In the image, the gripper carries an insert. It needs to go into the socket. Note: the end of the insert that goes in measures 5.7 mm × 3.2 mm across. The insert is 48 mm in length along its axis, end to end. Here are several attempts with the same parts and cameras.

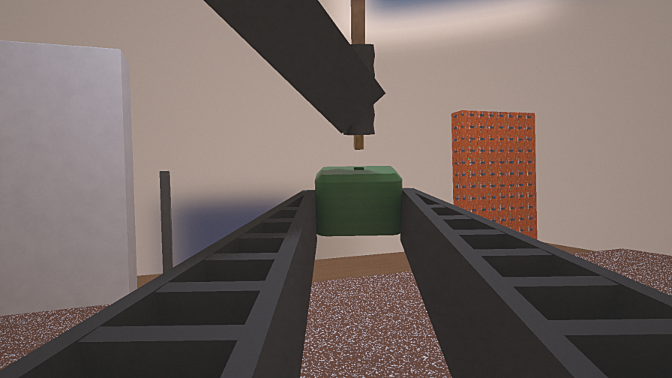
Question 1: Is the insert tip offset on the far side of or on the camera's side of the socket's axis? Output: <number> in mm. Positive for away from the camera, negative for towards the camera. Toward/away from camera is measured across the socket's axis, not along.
-0.1
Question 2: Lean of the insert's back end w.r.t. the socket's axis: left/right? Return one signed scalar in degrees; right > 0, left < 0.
0
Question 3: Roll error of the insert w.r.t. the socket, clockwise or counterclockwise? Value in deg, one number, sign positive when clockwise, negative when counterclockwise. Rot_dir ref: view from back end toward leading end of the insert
0
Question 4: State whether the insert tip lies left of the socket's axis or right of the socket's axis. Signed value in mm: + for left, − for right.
0.0
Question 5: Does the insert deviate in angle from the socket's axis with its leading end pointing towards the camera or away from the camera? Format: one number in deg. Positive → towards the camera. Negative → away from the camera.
0

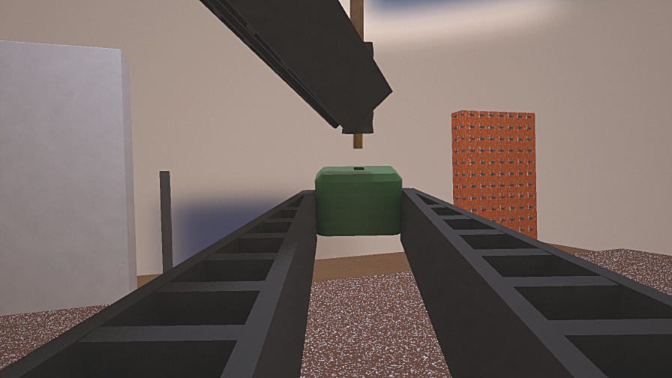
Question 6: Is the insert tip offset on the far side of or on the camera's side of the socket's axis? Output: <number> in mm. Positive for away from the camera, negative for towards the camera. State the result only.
-1.6
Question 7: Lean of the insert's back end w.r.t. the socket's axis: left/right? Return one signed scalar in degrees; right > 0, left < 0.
0
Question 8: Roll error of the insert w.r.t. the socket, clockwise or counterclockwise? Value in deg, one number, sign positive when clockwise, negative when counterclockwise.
5
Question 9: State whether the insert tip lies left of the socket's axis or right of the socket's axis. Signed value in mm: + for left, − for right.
0.2
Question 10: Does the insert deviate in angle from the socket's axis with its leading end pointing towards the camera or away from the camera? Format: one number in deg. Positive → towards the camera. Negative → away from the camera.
0

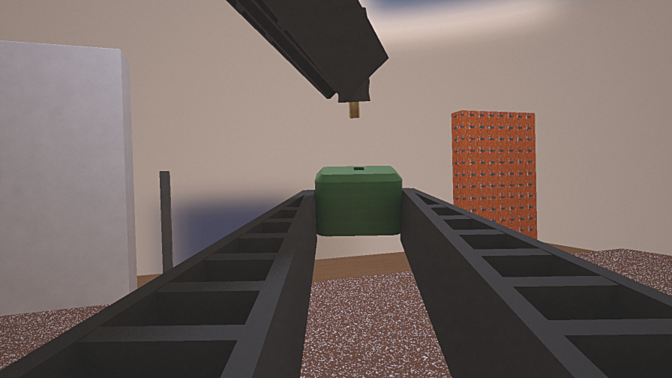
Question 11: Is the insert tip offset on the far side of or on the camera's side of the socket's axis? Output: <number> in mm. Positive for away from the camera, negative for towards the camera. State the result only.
-0.3
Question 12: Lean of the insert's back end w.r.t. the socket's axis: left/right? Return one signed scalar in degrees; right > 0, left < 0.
-2
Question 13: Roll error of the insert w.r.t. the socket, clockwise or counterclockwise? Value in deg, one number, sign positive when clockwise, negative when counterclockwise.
-1
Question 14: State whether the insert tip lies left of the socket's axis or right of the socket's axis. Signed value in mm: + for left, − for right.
1.3
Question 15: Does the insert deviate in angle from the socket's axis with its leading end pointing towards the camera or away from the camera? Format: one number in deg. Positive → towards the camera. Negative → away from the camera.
0

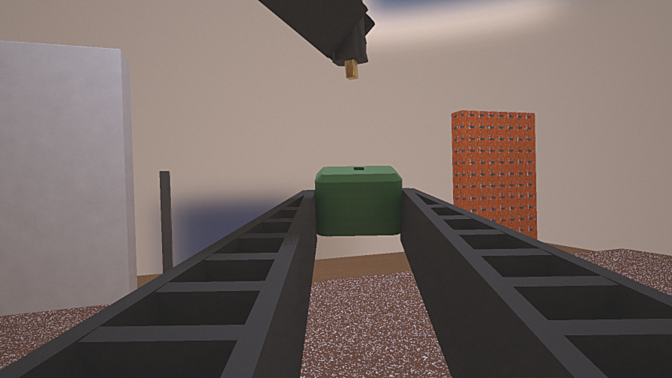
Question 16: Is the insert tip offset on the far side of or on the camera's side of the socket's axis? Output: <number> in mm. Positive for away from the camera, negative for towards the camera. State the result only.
-0.7
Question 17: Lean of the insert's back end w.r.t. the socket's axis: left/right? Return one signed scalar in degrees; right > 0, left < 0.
-5
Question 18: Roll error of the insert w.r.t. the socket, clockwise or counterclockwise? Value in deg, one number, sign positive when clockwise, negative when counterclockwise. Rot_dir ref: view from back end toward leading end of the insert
14
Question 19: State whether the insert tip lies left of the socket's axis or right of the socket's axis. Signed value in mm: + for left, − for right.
1.8
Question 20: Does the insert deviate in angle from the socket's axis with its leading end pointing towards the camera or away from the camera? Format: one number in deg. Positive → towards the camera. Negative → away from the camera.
6

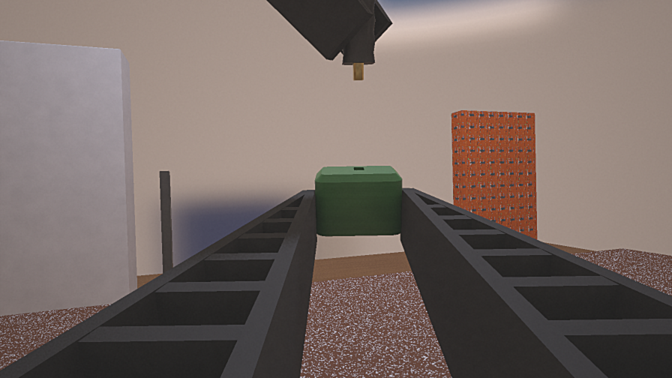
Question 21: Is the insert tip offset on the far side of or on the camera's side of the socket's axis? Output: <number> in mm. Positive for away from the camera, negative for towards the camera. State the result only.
0.0
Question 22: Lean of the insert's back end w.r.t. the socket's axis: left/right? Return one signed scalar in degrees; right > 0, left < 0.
0
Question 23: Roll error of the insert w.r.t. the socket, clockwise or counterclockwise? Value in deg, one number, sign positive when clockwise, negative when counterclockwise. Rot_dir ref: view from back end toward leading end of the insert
0
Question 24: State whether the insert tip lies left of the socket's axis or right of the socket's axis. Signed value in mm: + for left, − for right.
0.0
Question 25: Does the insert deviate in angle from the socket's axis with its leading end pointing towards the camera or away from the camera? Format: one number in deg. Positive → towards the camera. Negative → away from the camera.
0

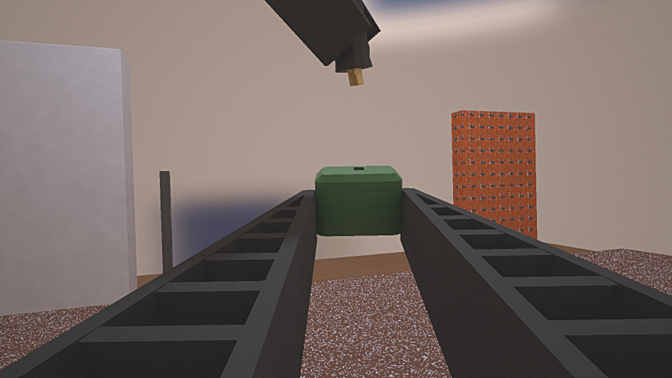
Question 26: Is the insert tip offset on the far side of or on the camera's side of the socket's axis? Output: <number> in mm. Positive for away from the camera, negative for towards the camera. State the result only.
3.4
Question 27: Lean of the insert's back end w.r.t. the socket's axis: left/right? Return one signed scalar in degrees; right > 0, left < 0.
-9
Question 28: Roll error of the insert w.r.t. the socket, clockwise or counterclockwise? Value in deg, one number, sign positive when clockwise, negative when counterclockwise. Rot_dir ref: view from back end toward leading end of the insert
25
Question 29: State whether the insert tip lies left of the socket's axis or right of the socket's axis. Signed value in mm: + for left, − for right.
0.4
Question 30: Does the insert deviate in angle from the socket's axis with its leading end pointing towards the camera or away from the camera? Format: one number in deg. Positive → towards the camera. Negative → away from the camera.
1

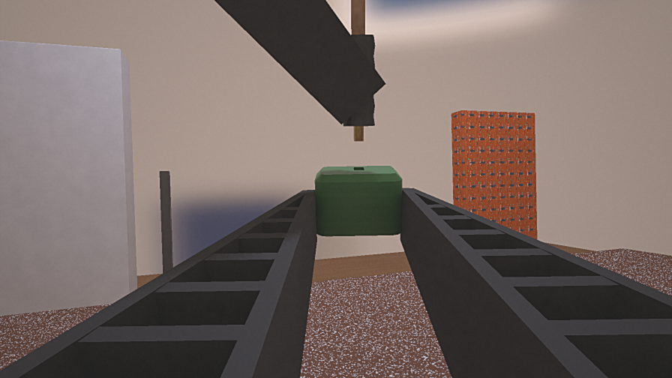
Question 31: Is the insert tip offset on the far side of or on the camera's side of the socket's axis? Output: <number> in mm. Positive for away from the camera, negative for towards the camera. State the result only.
0.0
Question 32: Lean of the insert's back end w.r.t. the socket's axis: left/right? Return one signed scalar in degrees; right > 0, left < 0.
0
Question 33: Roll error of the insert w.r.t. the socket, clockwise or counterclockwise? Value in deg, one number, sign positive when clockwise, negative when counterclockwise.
0
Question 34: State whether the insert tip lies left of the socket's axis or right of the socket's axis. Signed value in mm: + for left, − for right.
0.0
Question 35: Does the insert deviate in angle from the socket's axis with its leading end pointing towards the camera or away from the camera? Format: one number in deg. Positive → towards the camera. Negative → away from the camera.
0

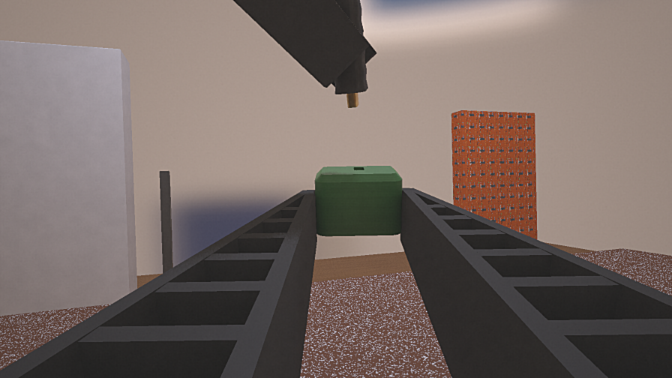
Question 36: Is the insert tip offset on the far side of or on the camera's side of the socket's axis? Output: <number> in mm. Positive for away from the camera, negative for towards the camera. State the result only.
4.1
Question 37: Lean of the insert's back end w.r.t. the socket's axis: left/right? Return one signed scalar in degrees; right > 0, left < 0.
-5
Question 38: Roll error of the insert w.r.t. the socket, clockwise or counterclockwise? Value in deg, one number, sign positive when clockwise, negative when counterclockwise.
11
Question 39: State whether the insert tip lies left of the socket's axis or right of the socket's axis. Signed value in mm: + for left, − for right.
1.6
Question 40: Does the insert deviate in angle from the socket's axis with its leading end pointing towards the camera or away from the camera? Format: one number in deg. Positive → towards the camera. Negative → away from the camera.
-8
